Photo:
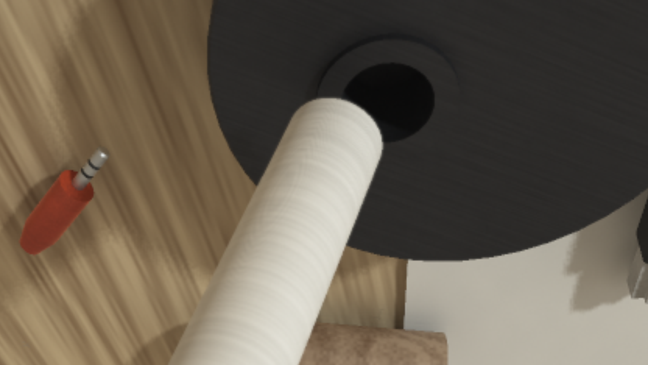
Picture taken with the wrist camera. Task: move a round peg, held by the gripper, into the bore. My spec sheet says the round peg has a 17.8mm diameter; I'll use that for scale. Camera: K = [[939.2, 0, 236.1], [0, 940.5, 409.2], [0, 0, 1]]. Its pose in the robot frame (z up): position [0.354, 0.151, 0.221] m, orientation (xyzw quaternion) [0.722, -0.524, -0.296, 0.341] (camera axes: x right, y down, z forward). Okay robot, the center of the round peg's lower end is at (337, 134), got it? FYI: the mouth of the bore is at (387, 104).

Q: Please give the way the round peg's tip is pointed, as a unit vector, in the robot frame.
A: [0.07, -0.25, -0.97]
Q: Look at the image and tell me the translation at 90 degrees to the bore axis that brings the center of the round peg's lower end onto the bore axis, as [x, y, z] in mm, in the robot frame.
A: [1.5, -9.6, 0.0]
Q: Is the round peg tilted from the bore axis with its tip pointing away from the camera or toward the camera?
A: away
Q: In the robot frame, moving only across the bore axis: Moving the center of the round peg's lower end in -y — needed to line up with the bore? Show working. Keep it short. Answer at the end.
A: Move right ≈ 9.4 mm, along [0.39, -0.92, 0.00]
Move away from the camera ≈ 2.3 mm, along [-0.92, -0.39, 0.00]
y: 9.4 × -0.92 + 2.3 × -0.39 = -9.5 mm
So: yes
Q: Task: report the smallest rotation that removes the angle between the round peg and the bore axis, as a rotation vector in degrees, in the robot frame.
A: [14, 4, 0]
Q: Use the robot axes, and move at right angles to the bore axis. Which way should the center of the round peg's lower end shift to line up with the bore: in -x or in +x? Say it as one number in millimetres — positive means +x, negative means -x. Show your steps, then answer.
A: Move right ≈ 9.4 mm, along [0.39, -0.92, 0.00]
Move away from the camera ≈ 2.3 mm, along [-0.92, -0.39, 0.00]
x: 9.4 × 0.39 + 2.3 × -0.92 = 1.6 mm
So: +1.6
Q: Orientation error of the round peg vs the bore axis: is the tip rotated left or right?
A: right
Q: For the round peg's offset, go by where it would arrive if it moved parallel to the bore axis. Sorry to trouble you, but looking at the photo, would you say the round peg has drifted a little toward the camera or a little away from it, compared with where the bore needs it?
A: toward
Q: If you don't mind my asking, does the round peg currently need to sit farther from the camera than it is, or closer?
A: farther
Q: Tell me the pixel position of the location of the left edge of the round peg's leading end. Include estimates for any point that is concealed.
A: (301, 130)
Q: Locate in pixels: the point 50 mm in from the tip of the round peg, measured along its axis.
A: (252, 325)
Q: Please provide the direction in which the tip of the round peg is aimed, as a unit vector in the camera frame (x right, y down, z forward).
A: [0.33, -0.76, 0.57]
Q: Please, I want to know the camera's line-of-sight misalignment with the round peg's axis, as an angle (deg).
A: 38°
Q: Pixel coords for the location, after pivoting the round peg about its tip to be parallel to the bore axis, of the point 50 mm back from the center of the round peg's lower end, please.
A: (335, 339)
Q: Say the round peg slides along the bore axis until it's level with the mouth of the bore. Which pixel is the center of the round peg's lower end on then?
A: (338, 96)
